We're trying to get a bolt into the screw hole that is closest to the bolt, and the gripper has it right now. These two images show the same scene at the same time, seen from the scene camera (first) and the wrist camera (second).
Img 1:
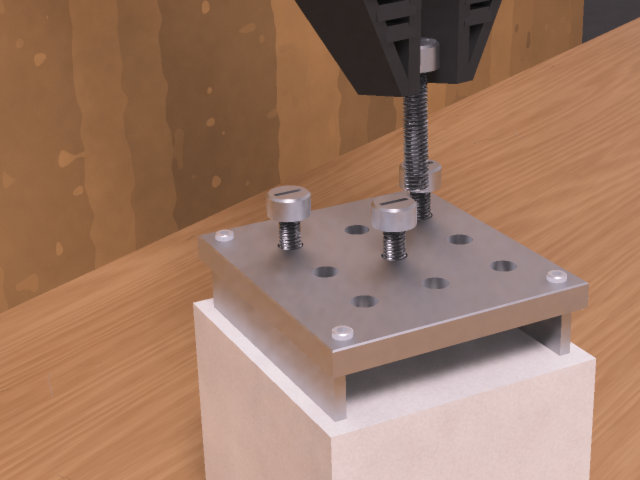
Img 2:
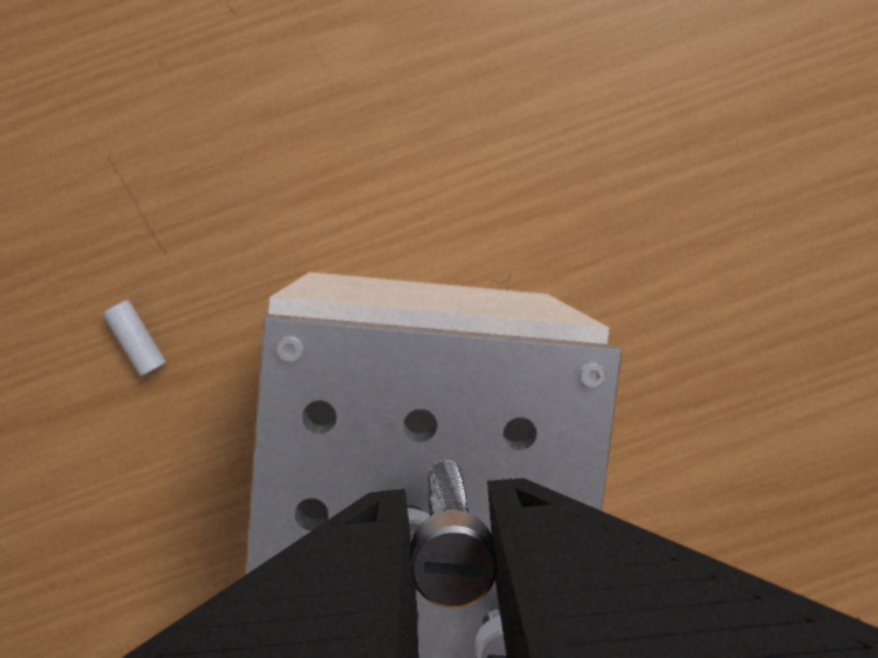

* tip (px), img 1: [416, 188]
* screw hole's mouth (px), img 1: [435, 283]
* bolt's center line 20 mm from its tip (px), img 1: [415, 105]
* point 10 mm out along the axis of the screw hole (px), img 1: [435, 245]
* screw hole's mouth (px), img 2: [420, 425]
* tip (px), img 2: [445, 476]
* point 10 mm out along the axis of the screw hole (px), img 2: [421, 438]
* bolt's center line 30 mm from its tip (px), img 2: [452, 553]
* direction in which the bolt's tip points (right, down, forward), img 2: [-0.02, -0.18, 0.98]
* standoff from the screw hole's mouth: 24.5 mm
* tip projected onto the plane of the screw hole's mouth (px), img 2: [439, 438]
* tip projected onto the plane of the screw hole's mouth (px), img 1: [416, 283]
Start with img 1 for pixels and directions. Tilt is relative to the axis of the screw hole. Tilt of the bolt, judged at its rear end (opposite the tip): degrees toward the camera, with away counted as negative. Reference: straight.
-3°
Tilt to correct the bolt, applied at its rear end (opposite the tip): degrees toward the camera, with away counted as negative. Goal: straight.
3°
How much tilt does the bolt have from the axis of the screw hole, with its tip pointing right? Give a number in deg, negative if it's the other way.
1
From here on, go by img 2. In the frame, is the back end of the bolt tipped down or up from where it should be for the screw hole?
down
